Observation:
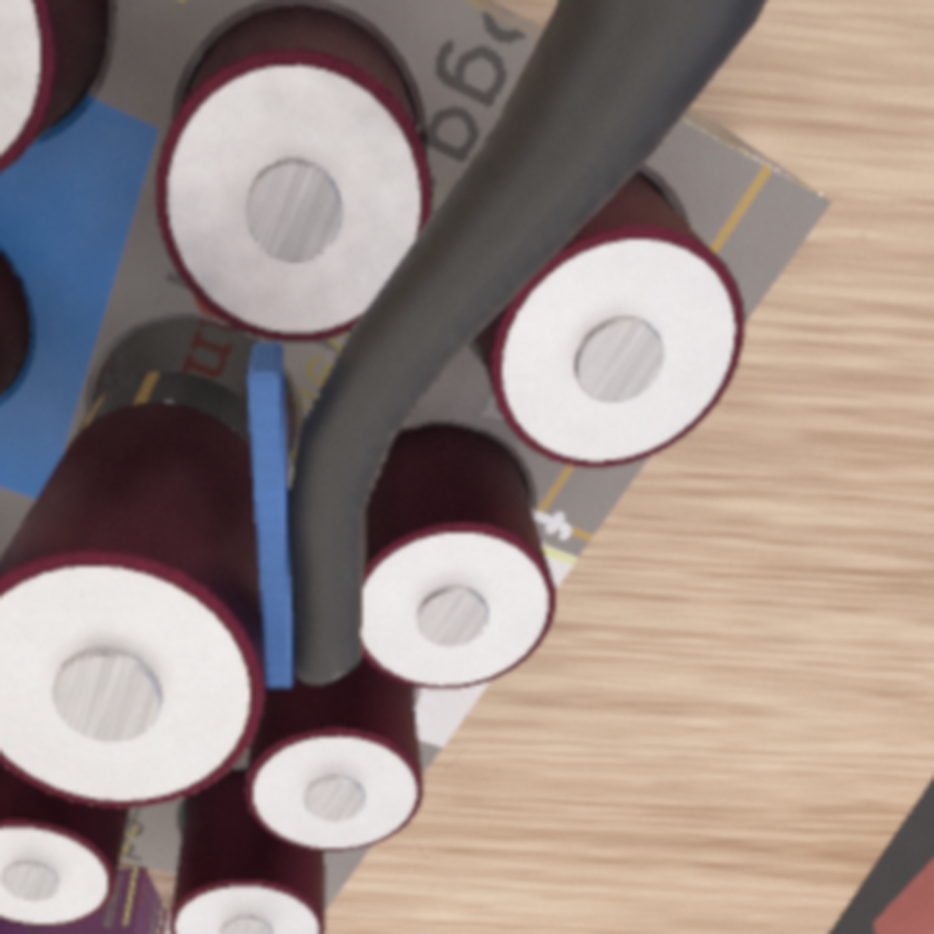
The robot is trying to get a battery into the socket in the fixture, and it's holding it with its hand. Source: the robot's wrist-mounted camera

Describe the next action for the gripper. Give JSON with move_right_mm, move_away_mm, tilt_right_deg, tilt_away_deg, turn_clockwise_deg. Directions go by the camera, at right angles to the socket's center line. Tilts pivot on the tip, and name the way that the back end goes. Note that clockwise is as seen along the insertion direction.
{"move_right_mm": 0.8, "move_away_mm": -2.9, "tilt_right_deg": 2, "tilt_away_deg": 8, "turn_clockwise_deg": 0}
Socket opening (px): (194, 421)
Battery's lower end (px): (177, 472)
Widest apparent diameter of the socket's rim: 209 px
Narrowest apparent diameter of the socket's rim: 185 px
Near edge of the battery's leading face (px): (199, 374)
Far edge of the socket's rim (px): (175, 506)
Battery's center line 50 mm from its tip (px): (109, 691)
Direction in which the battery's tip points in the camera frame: [-0.02, -0.52, 0.85]
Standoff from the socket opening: 9 mm
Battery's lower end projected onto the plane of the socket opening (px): (185, 438)
